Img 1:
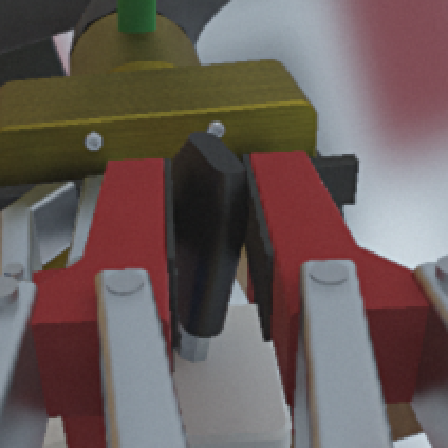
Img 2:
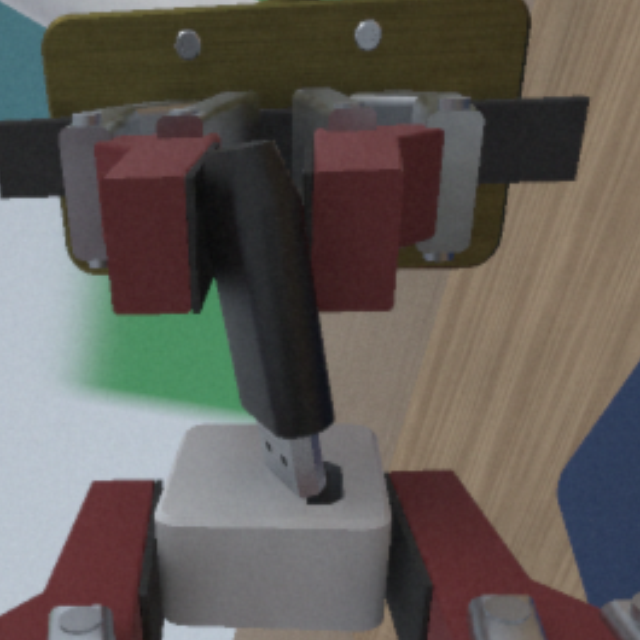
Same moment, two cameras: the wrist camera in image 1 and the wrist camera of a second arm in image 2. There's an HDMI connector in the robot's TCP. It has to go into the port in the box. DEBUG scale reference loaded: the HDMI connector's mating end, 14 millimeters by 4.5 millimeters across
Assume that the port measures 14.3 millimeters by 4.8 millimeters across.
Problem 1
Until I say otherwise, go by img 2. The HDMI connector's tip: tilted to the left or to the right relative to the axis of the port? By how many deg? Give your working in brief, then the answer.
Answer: Tip at (297, 477)
30 mm back along its center line: (255, 247)
If it were straight, that would be at (301, 242)
The difference has a component of 45.7 px to the left
At about 8.54 px/mm, that's 45.7 / 8.54 = 5.4 mm
Its rear end leans asin(5.4 / 30) = 10° that way, so its tip points to the right
Answer: right, 10°

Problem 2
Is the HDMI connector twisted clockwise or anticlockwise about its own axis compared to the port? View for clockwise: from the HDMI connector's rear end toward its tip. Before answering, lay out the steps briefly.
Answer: Across its tip, its midline runs from (281, 482) to (312, 473)
Matched to the port, that would run from (280, 480) to (314, 475)
So it's rolled about 21° anticlockwise
Answer: anticlockwise

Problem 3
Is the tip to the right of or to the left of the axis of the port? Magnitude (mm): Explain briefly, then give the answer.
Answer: Tip at (297, 477), port at (324, 481)
Gap along the axis ≈ 0.9 mm
Pushed straight in, it lands at (297, 484)
Its miss has a component of 27.5 px to the left
Scale that way ≈ 7.48 px/mm
Offset = 27.5 / 7.48 = 3.7 mm
Answer: left, 3.7 mm
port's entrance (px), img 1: (161, 346)
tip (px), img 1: (180, 338)
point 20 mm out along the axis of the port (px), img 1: (155, 263)
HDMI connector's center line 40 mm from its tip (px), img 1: (215, 157)
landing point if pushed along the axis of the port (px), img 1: (180, 342)
